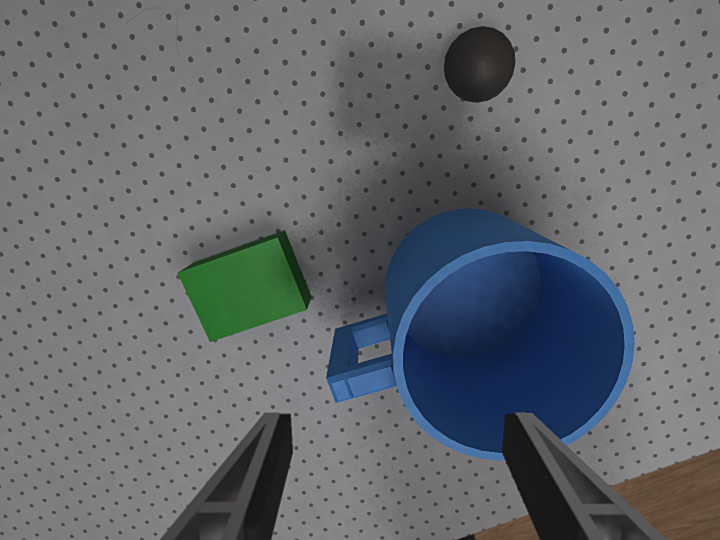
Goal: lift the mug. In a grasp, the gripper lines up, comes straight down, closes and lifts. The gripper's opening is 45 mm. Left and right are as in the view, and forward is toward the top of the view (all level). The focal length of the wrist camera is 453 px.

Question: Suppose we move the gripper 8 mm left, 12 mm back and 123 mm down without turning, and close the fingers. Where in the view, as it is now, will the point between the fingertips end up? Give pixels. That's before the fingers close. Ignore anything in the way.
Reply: (364, 299)

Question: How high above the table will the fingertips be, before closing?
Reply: 28 mm

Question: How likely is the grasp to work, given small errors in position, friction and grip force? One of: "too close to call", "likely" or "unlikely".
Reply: likely
